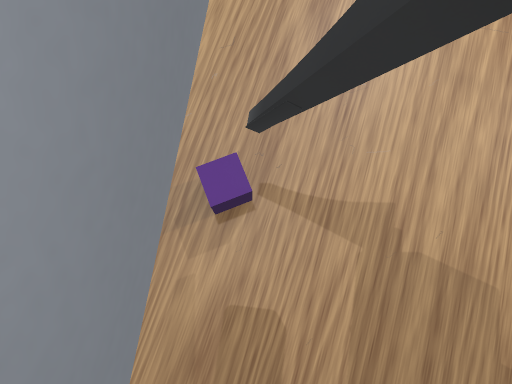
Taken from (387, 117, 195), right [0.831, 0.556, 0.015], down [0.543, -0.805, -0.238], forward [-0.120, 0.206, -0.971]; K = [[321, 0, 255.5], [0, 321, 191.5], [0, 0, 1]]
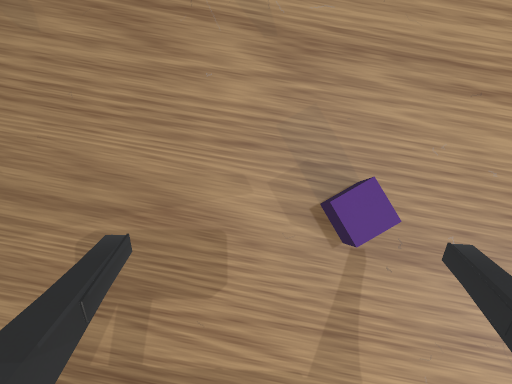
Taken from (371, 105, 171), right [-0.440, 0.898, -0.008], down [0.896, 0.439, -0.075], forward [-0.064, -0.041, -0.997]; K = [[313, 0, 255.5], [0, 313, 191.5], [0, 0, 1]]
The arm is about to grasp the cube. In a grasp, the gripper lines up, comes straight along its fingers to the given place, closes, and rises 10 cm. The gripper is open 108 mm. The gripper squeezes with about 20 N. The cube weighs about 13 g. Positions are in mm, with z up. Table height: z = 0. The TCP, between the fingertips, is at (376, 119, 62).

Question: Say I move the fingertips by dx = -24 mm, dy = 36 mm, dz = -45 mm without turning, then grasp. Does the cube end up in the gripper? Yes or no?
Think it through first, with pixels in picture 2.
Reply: Open fingertips: (256, 222) and (477, 228)
Their height above the table: 17 mm
Way in: clear.
The fingers overlap it by 11 mm from their tips.
Width at the pads: 28 mm
Once gripped, the pads press on it about 15° from head-on.
Weight: about 13 g
Center of mass: (357, 212)
The pads can hold that.
Answer: Yes
